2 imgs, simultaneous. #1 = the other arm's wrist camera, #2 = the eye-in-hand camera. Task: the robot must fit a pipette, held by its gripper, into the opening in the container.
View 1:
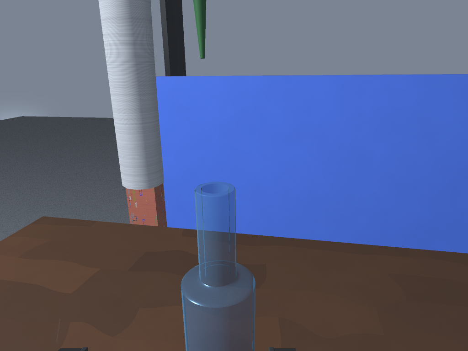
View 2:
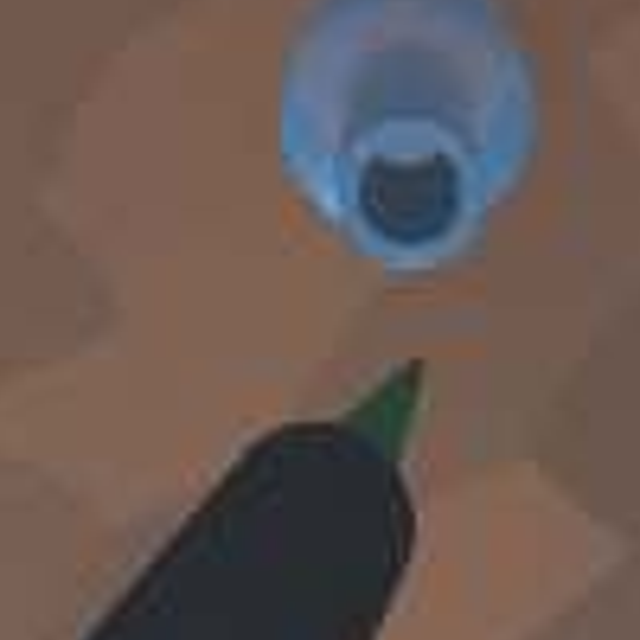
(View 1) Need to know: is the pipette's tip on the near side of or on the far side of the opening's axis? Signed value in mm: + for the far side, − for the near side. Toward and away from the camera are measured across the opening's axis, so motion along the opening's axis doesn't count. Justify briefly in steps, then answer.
View 1: tip at (202,58), opening at (215,188)
View 2: tip at (416,368), opening at (410,193)
Let g be the gap along the axis, d the offset away from view 1's camera, and s the offset to the right in view 1
s ≈ -3.3 mm
In view 1 it looks 55.3 mm out along the axis: 0.93 g + 0.36 d = 55.3
In view 2 it looks -0.4 mm across the axis (right is positive): -0.84 d + 0.54 s = -0.4
Solving: g = 60.1 mm, d = -1.6 mm
So: -1.6

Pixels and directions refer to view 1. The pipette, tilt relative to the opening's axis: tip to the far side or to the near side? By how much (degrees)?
near side, 11°

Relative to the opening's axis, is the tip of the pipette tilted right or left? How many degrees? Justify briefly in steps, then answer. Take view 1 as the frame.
Tip at (202,58)
20 mm back along its center line: (200,8)
If it were straight, that would be at (200,5)
The difference has a component of 0.5 px left
At about 2.45 px/mm, that's 0.5 / 2.45 = 0.2 mm
Its rear end leans asin(0.2 / 20) = 1° that way, so its tip points right
So: right, 1°

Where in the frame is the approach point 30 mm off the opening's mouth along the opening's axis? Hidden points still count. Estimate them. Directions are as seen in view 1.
(212,127)

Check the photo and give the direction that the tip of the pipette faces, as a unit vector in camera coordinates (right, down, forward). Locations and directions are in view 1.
[0.04, 0.99, 0.14]

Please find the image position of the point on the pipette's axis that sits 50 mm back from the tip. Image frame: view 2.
(316,523)

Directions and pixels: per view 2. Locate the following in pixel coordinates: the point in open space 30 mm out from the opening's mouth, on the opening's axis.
(413,253)

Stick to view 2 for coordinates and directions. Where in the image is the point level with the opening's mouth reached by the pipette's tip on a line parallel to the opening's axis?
(408,222)

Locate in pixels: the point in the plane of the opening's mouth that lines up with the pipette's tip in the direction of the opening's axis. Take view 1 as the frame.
(208,189)

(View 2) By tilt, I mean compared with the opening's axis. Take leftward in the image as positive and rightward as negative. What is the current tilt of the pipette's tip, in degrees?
-9°

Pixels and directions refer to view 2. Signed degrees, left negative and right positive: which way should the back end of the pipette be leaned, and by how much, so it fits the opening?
+9°

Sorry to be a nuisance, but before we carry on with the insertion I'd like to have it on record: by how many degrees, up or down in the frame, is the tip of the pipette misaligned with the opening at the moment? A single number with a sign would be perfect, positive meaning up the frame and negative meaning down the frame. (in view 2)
-5°

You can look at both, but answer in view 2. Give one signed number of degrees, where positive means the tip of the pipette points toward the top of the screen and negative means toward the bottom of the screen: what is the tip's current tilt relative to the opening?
-5

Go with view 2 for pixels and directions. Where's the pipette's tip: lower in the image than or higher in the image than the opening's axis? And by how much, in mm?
lower, 3.7 mm

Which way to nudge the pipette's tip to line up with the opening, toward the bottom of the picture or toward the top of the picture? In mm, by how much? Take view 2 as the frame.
up, 3.7 mm
